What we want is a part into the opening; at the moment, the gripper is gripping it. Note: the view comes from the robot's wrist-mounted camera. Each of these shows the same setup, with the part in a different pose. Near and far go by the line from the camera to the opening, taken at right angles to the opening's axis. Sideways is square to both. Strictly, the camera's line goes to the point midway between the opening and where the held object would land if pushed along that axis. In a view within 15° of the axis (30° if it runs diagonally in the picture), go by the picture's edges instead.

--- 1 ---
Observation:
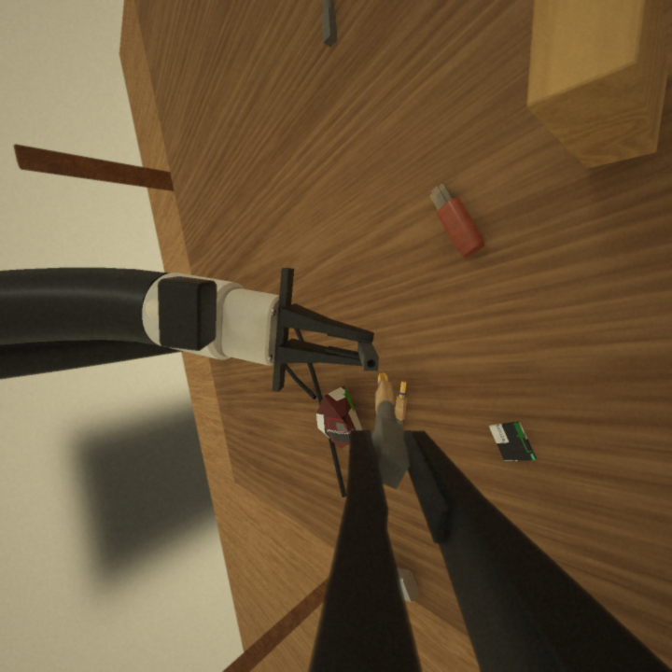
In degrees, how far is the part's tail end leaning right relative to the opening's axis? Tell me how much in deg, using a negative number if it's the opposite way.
-7

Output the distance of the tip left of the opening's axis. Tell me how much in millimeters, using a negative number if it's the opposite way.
-3.1

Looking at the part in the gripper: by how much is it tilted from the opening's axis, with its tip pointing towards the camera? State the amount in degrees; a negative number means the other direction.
-4

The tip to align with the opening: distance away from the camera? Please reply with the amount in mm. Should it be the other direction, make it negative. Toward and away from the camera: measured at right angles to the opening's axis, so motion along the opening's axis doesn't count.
-1.4

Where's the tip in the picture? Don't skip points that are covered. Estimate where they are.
(382, 376)

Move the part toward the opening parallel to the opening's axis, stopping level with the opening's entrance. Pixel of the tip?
(376, 363)

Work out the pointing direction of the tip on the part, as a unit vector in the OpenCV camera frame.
[0.12, -0.23, 0.96]

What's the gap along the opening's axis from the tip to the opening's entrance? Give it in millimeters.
21.1 mm

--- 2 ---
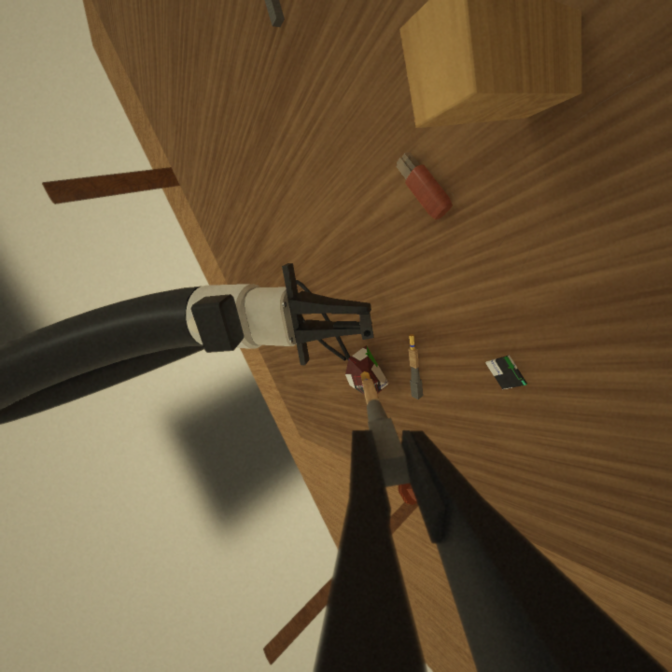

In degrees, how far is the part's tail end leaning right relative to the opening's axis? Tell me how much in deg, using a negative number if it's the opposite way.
5

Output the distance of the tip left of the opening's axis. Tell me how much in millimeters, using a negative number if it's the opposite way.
3.8

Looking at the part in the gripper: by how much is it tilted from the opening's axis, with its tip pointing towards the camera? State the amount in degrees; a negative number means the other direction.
-9

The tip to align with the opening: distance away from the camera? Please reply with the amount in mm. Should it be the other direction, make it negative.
2.2

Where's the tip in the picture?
(364, 375)

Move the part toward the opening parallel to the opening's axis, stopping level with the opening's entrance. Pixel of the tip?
(361, 331)

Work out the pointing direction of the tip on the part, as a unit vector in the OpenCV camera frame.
[-0.01, -0.24, 0.97]

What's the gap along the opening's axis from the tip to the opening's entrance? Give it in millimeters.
63.9 mm

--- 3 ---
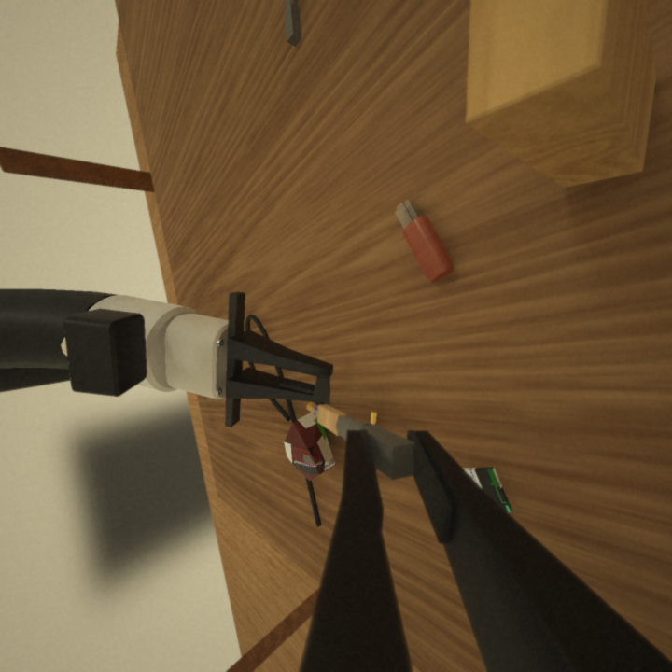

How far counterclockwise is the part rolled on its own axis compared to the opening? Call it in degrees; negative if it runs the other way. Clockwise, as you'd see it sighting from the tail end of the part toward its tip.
-5

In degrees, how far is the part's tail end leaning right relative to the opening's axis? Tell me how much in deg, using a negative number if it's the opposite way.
23

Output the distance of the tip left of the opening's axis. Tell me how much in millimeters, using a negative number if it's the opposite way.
6.0

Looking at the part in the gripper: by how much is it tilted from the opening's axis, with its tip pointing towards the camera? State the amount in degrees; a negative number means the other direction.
-17

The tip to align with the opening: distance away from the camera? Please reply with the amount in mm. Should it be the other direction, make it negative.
1.1

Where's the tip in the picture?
(310, 406)

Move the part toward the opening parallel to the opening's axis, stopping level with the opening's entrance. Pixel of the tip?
(310, 404)

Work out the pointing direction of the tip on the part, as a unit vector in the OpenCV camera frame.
[-0.44, 0.00, 0.90]

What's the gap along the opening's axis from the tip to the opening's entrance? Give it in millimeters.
2.2 mm

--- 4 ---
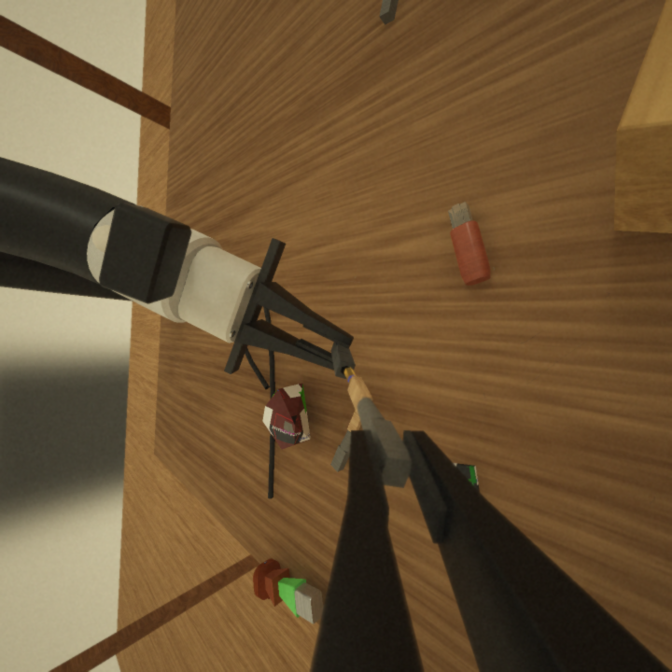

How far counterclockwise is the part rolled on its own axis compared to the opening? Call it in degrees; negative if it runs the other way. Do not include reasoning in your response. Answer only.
1

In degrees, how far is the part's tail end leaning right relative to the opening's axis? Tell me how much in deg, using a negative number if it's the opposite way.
4

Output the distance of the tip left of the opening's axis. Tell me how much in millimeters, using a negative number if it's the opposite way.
-1.6

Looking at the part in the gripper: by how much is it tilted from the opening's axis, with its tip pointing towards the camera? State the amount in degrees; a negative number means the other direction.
2

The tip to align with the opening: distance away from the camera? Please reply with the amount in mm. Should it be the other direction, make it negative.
-0.5

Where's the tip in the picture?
(348, 371)

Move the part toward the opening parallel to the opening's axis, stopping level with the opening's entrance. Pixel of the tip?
(348, 370)

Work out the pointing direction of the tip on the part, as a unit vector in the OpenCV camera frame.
[-0.14, -0.28, 0.95]

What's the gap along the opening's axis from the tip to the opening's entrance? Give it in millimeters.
1.2 mm

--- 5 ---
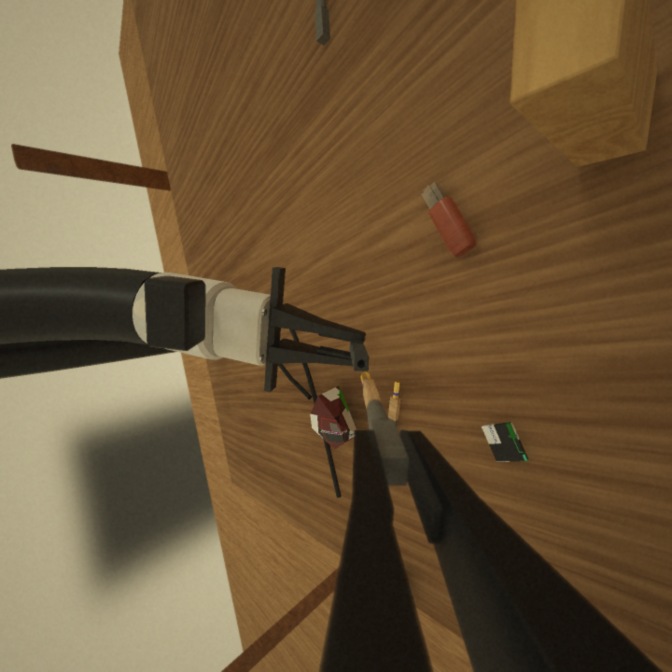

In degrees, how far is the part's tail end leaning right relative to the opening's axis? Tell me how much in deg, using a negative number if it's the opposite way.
0

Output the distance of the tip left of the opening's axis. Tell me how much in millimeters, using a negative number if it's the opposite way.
0.0

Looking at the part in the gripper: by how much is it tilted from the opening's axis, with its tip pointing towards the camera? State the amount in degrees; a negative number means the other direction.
0

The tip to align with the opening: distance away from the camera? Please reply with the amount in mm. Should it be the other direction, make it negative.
0.0

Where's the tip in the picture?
(364, 375)

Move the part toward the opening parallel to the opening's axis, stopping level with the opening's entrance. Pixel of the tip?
(361, 363)

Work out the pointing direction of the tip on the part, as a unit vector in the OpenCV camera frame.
[-0.01, -0.24, 0.97]

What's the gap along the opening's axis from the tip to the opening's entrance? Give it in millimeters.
19.2 mm
